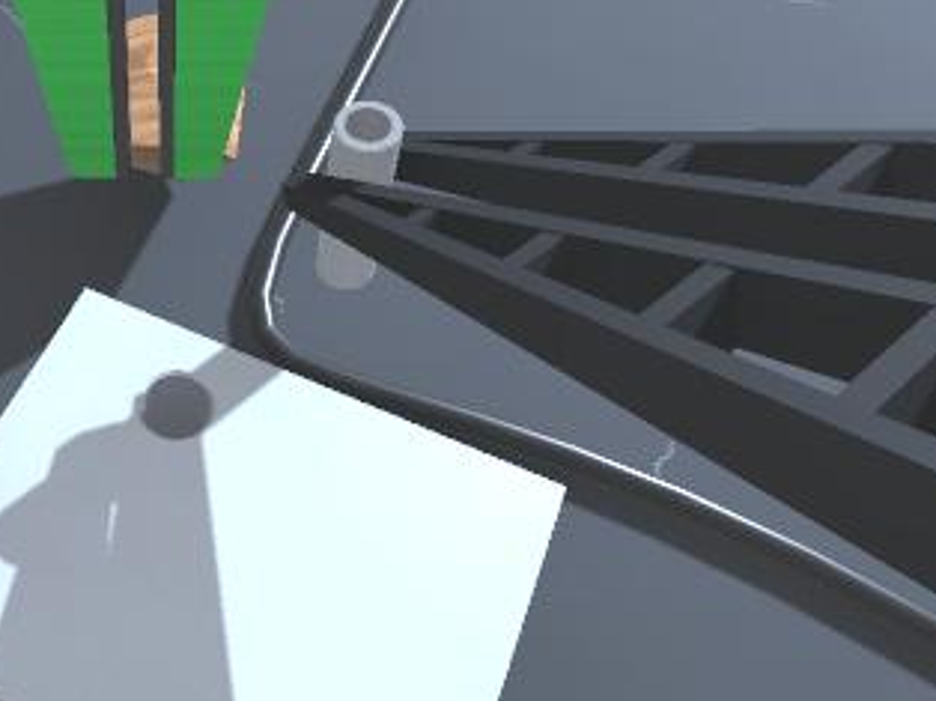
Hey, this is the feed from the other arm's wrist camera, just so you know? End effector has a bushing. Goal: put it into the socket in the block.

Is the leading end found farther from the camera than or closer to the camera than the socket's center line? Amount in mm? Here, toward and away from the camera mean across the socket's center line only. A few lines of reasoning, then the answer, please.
Leading end at (345,266), socket at (176,404)
Gap along the axis ≈ 7.1 mm
Pushed straight in, it lands at (338,293)
Its miss has a component of 130.4 px farther from the camera
Scale that way ≈ 5.66 px/mm
Offset = 130.4 / 5.66 = 23.0 mm
So: 23.0 mm farther
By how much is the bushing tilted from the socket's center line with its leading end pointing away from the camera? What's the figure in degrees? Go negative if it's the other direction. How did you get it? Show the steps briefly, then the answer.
If it were straight, the bushing would be seen about 37° from end-on
It's seen about 36° from end-on
Its top leans 37 - 36 = 1° closer to the camera, so its leading end points farther from the camera
So: 1
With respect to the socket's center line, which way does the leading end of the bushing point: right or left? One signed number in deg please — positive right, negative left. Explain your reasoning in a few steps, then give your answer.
Leading end at (345,266)
20 mm back along its center line: (359,176)
If it were straight, that would be at (366,176)
The difference has a component of 6.4 px left
At about 7.68 px/mm, that's 6.4 / 7.68 = 0.8 mm
Its top leans asin(0.8 / 20) = 2° that way, so its leading end points right
So: 2
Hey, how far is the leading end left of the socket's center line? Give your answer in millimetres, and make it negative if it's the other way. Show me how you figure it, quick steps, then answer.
Leading end at (345,266), socket at (176,404)
Gap along the axis ≈ 7.1 mm
Pushed straight in, it lands at (338,293)
Its miss has a component of 147.5 px right
Scale that way ≈ 6.67 px/mm
Offset = 147.5 / 6.67 = 22.1 mm
So: -22.1
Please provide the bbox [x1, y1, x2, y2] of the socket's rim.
[140, 373, 212, 437]
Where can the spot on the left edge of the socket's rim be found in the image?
(140,400)
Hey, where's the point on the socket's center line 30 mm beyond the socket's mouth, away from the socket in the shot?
(173,286)
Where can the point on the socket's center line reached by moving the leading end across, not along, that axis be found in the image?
(175,381)
